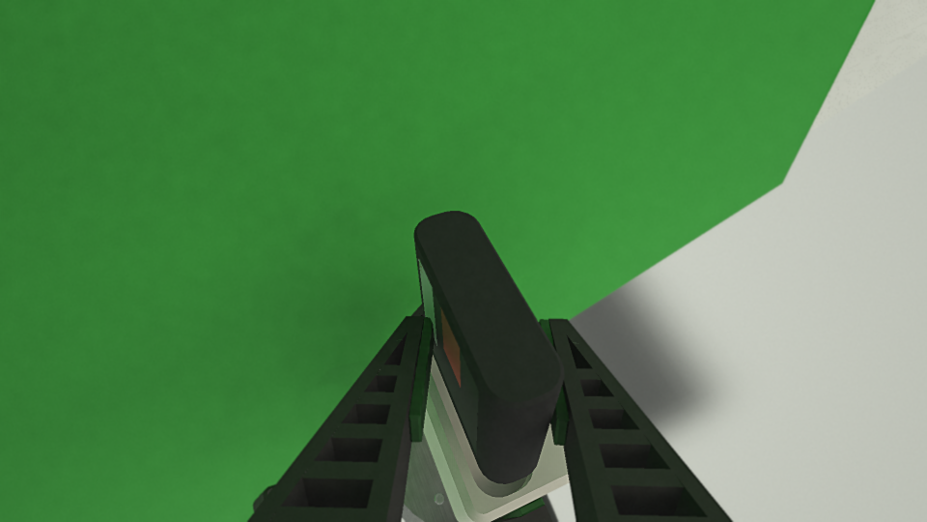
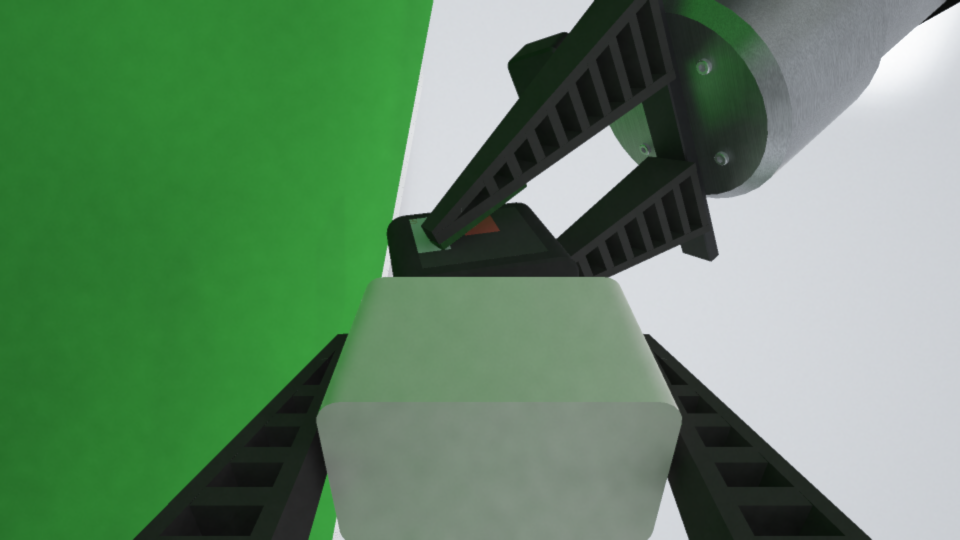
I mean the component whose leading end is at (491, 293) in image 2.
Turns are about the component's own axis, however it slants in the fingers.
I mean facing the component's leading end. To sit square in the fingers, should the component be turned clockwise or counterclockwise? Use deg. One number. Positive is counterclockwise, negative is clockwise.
23
